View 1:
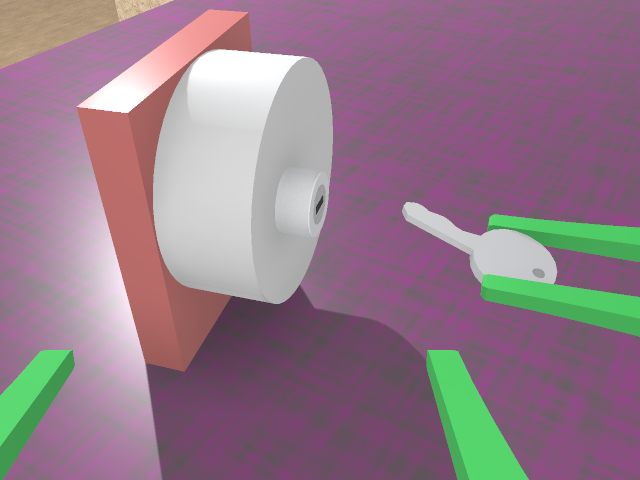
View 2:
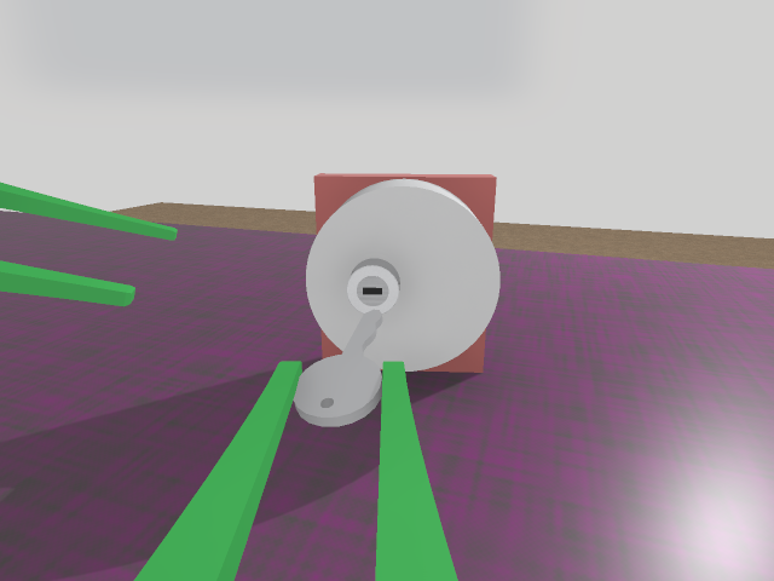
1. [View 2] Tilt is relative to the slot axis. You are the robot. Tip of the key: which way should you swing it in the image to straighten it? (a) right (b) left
b
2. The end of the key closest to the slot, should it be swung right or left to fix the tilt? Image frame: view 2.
It should be swung left.
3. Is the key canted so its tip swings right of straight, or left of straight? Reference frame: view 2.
Right
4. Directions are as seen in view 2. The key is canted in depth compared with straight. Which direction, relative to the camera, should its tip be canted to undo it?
Away from the camera
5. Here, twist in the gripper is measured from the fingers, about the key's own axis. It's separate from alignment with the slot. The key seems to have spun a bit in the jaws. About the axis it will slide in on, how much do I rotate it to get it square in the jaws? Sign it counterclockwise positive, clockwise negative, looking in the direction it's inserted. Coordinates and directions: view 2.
-8°
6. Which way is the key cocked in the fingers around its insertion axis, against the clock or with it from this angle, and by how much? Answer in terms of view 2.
Against the clock, 8°
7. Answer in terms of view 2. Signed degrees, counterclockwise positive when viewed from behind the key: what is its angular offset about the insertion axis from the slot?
+6
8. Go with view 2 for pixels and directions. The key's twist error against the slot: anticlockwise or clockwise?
The twist error is anticlockwise.
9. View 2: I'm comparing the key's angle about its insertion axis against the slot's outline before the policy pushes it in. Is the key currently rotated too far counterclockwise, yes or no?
Yes.
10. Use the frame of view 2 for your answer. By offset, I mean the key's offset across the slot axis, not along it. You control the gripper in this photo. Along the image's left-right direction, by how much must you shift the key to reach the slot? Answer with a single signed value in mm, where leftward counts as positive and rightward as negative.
+3.6 mm
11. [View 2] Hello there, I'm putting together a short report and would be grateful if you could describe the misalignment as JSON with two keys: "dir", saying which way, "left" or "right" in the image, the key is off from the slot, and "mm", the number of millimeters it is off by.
{"dir": "right", "mm": 3.6}
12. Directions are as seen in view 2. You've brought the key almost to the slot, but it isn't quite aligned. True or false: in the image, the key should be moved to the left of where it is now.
True
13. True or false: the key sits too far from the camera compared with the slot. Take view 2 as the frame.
False
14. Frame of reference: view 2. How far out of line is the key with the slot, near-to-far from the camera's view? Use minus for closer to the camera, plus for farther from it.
-2.2 mm
